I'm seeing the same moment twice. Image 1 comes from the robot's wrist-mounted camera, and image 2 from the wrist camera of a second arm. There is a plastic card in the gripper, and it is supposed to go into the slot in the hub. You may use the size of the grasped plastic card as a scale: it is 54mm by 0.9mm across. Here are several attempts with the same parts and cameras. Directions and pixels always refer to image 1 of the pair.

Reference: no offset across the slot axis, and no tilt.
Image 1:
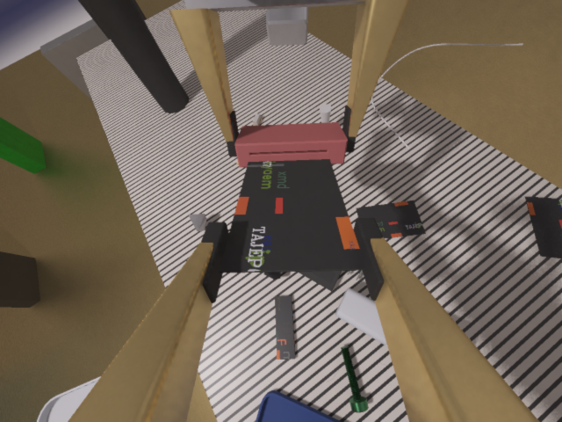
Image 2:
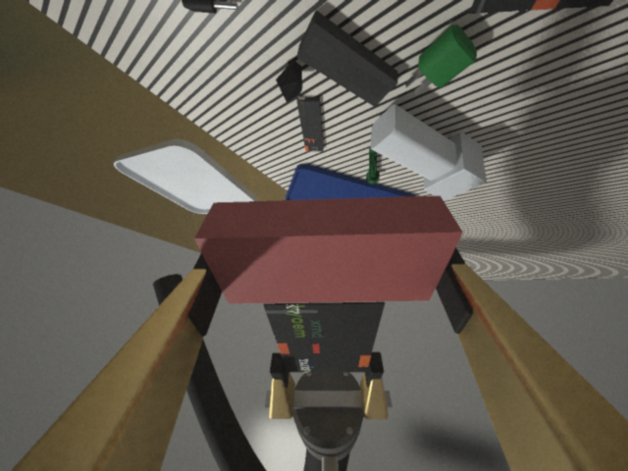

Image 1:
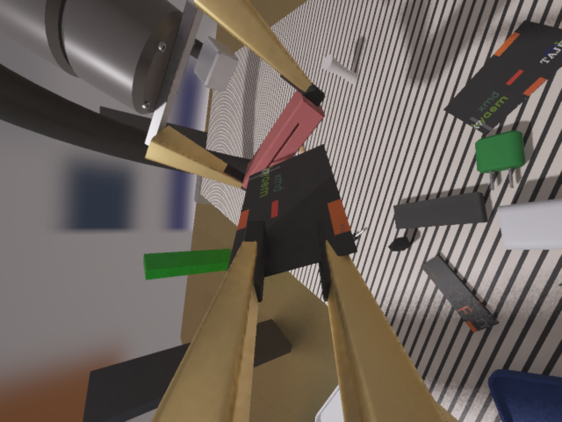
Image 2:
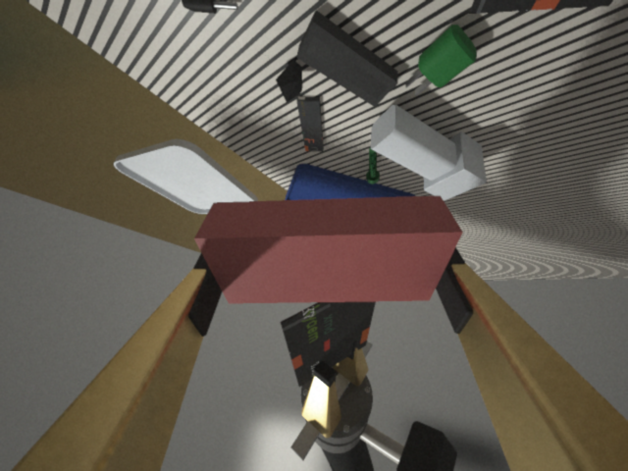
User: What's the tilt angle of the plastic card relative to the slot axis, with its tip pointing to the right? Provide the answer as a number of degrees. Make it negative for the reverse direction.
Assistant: 0
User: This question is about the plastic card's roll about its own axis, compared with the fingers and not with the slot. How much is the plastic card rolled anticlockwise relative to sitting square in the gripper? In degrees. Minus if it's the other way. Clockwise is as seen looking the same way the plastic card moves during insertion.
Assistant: 23
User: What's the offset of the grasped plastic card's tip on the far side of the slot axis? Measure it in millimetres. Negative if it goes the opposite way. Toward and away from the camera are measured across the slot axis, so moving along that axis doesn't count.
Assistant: -2
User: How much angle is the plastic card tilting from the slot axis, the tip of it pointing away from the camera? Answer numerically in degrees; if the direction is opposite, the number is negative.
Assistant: 0
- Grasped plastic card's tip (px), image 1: (284, 160)
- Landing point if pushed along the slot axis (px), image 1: (284, 153)
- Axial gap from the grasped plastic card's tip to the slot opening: 11 mm

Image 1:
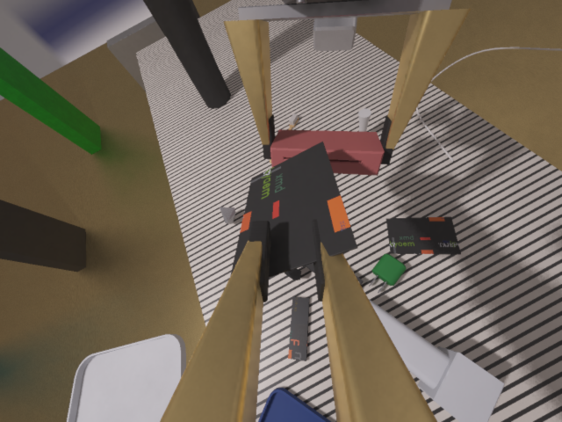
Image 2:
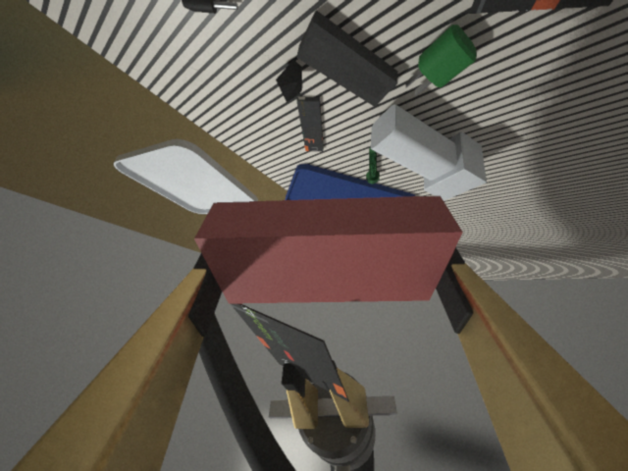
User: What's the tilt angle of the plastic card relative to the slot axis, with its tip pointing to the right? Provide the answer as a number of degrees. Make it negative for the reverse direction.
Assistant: -9
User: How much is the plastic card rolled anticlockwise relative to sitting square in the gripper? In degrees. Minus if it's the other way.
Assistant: 27
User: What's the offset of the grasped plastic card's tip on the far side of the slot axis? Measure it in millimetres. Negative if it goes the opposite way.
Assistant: -2
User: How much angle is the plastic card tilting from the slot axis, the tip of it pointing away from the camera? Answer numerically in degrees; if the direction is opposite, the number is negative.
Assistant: 2
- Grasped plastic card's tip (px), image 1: (285, 161)
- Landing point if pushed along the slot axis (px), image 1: (288, 151)
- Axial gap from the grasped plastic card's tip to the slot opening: 14 mm

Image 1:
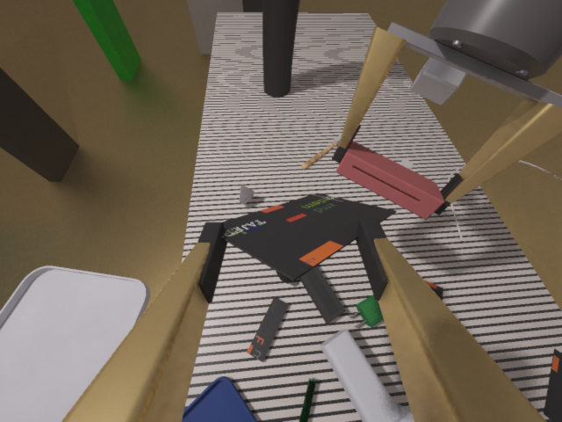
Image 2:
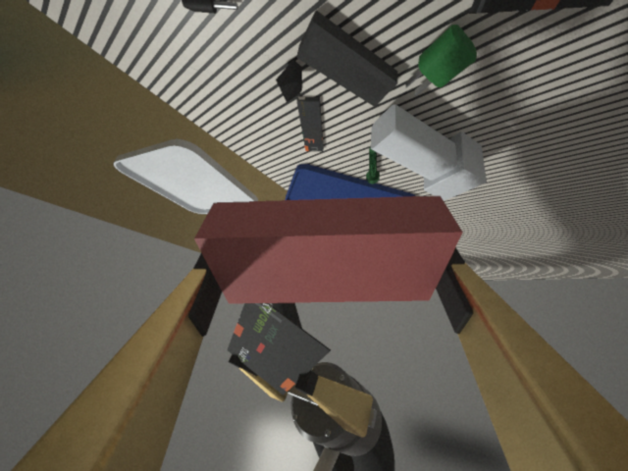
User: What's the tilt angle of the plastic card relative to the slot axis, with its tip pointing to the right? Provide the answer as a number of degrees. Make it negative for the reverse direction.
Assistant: 22
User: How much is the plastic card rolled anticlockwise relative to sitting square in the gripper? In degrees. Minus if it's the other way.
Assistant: -3
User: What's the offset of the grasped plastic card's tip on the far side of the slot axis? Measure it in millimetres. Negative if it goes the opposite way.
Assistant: -2
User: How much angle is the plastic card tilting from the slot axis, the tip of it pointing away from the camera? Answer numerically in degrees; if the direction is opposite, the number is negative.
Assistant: 11
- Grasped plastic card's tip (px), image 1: (352, 201)
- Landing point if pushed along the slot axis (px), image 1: (358, 179)
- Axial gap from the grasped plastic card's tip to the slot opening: 38 mm
